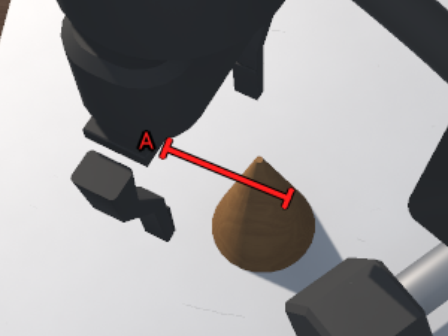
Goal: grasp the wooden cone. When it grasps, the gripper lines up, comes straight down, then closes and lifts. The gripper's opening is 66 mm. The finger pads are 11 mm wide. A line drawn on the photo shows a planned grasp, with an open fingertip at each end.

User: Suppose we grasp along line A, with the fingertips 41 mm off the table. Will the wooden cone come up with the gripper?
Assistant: Yes.
